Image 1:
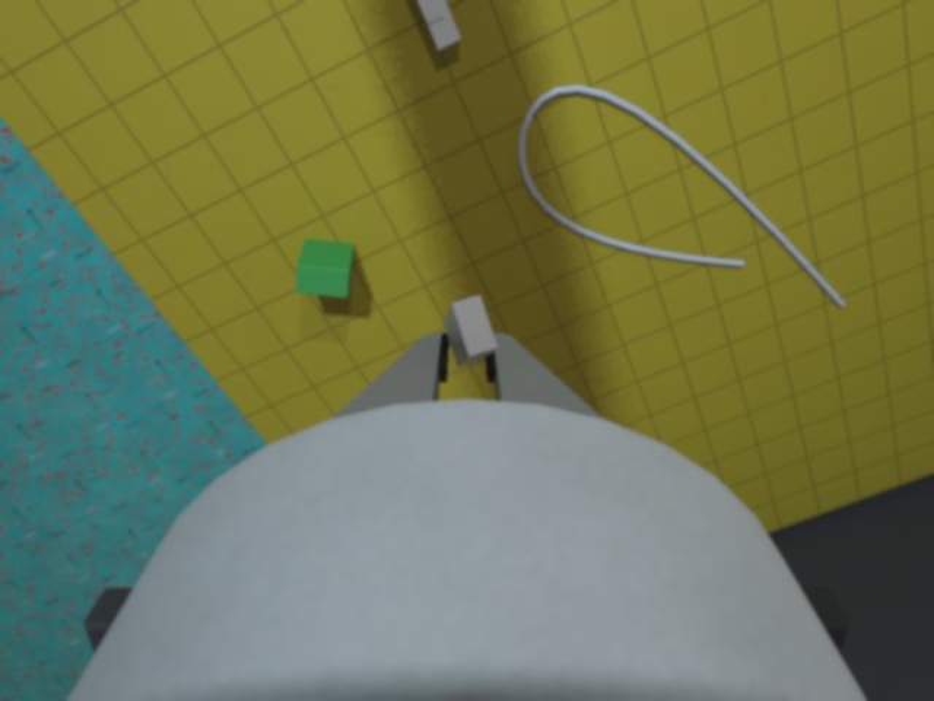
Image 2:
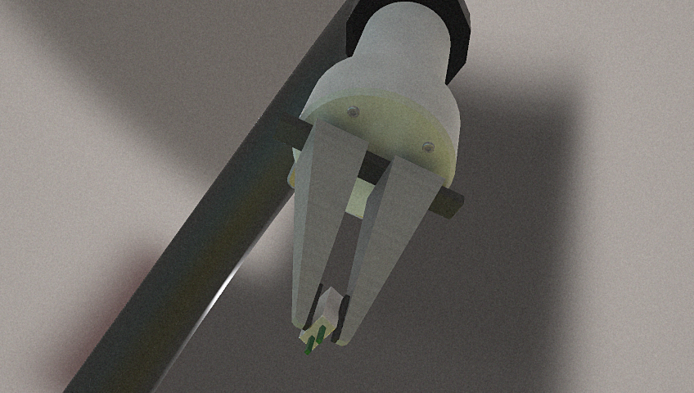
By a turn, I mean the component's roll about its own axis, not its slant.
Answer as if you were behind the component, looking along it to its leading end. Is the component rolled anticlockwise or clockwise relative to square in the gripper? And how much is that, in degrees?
anticlockwise, 18.4 degrees
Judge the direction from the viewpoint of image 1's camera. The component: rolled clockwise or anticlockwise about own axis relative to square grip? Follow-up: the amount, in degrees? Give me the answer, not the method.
anticlockwise, 18.4 degrees
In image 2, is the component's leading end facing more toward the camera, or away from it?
toward
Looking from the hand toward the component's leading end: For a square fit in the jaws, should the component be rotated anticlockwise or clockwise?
clockwise
